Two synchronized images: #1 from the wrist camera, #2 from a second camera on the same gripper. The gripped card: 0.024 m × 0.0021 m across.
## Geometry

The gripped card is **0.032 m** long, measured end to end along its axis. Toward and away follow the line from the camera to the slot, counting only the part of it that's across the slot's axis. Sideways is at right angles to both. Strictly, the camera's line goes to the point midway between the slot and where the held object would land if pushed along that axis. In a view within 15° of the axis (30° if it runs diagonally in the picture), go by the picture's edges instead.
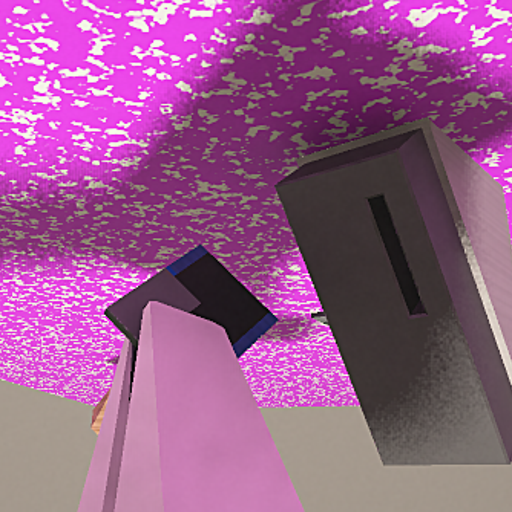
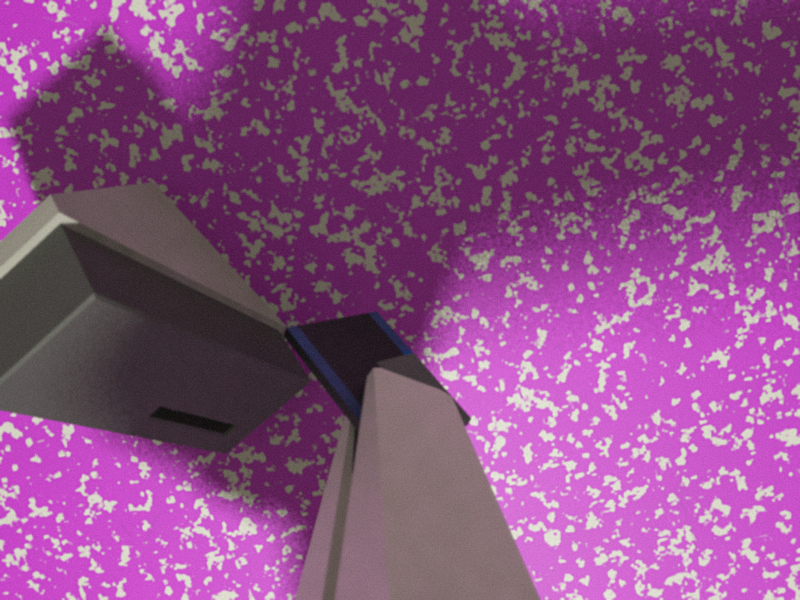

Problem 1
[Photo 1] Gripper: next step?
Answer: Tilt the gripped card's tail end 2 degrees right and 4 degrees to the near side, pivoting on its leading end. Turn it 32 degrees clockwise, as seen from its tail end. Move the gripped card 19.3 mm right and 30.0 mm to the near side. Then push it straight in.
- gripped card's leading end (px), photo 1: (237, 283)
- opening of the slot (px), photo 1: (395, 257)
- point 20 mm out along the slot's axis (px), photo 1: (361, 302)
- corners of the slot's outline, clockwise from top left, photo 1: (366, 199), (381, 196), (424, 314), (409, 316)
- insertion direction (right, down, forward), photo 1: [0.53, -0.36, 0.77]
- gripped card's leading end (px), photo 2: (331, 322)
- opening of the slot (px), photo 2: (194, 422)
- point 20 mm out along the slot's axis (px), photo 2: (236, 503)
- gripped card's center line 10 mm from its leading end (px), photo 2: (359, 355)
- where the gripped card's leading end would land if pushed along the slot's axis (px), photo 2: (327, 314)
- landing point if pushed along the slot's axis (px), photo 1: (241, 279)
